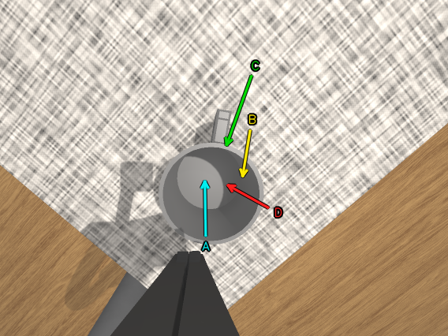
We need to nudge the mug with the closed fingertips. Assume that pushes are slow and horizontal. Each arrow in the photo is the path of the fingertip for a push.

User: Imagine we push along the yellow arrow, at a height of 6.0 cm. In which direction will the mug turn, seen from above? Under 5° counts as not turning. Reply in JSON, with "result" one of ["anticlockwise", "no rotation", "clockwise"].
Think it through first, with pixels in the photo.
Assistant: The push goes from (250, 130) to (242, 176).
In the photo, it goes mostly down.
The center of mass is at (210, 178). Projected to the push's height, it's at (211, 182).
The push's line passes right of the center of mass.
Pushing down, right of the center of mass, turns it clockwise.
Answer: {"result": "clockwise"}
